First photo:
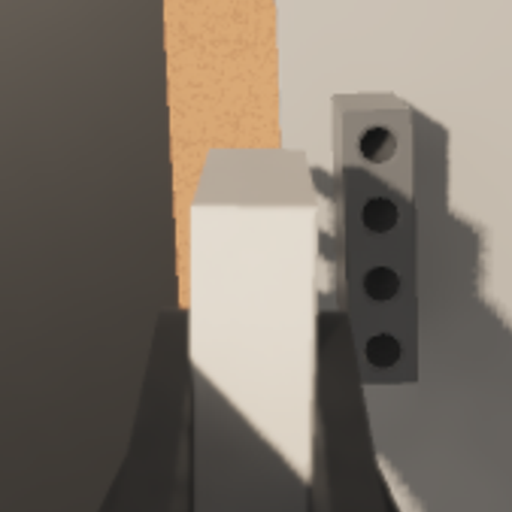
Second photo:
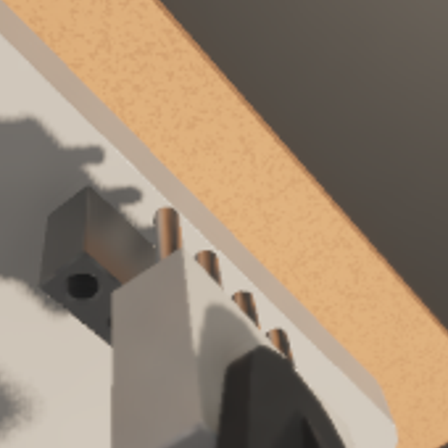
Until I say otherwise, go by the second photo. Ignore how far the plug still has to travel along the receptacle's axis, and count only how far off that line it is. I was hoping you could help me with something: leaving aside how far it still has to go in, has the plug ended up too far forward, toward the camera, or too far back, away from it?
forward
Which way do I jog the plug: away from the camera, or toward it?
away
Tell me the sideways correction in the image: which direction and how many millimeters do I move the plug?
Left, 10.8 mm
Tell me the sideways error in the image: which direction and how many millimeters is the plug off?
Right, 10.8 mm
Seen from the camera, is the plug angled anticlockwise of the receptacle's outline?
No
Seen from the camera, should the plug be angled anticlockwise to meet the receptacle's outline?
Yes
